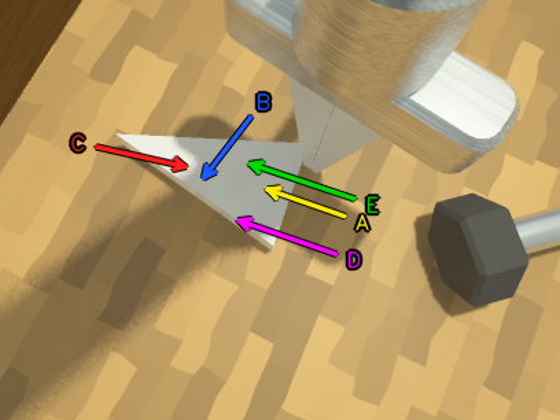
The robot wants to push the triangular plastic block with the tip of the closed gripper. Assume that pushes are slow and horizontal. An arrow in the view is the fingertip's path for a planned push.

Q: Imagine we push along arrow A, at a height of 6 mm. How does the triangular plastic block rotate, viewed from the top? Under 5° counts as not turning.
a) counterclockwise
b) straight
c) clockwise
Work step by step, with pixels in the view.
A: The push goes from (344, 216) to (267, 189).
In the view, it goes mostly left.
The center of mass is at (232, 177).
The push's line passes through the center of mass.
Pushing left, through the center of mass, slides it with almost no turn.
Answer: b
